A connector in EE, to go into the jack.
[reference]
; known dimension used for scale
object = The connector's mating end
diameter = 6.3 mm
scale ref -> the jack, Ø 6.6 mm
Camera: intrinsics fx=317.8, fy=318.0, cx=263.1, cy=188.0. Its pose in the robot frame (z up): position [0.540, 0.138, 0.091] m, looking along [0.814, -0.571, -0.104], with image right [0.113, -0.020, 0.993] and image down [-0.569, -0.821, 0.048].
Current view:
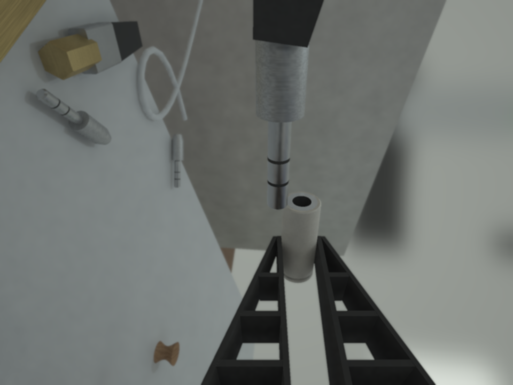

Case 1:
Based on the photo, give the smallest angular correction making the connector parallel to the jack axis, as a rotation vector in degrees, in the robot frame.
[0, 0, 0]

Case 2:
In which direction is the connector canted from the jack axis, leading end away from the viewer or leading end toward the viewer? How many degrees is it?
0.0°

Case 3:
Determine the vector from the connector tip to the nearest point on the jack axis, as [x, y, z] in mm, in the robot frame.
[8.5, -0.4, 7.8]

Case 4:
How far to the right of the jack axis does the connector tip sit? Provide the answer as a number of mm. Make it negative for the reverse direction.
-8

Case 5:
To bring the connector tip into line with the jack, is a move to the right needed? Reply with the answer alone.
Yes

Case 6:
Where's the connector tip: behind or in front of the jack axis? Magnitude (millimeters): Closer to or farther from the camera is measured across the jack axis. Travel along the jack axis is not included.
In front, 8 mm

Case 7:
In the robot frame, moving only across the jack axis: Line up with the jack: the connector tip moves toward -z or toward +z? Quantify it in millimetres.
+z, 8 mm

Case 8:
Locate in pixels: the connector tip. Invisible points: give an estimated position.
[277, 205]

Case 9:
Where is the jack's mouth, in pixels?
[301, 201]

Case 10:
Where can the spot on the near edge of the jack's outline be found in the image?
[301, 207]

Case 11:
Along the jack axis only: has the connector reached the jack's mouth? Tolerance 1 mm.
No

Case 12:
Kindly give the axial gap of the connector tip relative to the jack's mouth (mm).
4 mm

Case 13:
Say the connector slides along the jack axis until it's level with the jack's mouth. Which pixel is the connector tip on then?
[277, 214]

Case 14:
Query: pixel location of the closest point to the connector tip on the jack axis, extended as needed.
[302, 192]

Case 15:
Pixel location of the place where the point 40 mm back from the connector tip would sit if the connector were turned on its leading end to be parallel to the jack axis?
[281, 74]
